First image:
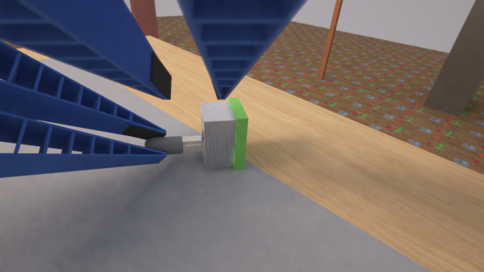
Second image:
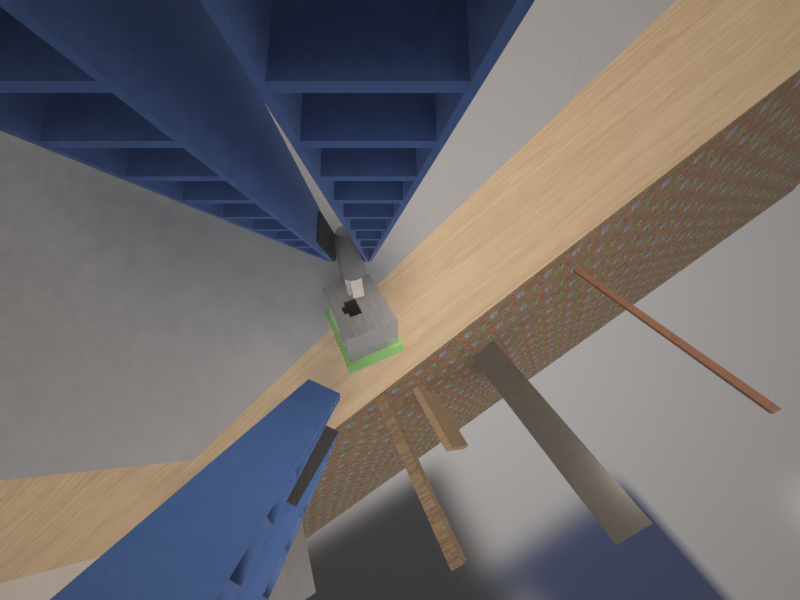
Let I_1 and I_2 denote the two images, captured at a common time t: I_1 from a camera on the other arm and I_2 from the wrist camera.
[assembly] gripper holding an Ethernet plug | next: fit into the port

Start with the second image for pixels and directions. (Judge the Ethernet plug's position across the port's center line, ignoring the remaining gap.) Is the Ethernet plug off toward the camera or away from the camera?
away from the camera

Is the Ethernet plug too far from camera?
Yes

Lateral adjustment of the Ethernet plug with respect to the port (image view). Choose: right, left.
Left

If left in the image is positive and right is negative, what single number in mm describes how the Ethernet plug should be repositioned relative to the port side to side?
+4 mm

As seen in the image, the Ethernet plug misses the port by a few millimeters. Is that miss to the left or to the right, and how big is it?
To the right, 4 mm

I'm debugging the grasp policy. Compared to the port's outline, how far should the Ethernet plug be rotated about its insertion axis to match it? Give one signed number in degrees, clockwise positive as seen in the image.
-6.1°
